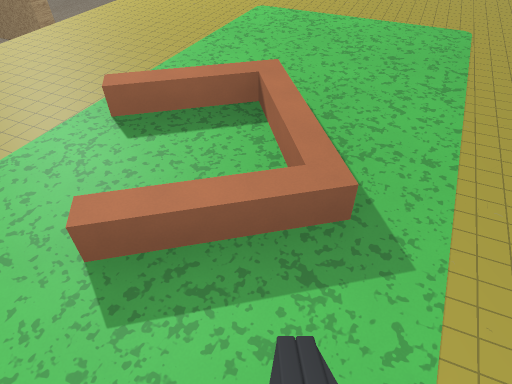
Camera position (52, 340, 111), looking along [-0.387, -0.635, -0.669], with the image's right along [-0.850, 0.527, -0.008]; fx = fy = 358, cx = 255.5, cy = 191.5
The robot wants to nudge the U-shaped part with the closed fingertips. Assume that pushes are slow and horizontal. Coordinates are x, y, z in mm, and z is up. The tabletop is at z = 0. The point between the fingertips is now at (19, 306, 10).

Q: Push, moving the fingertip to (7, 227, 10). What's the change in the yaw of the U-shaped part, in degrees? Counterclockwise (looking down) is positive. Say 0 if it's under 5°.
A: -8
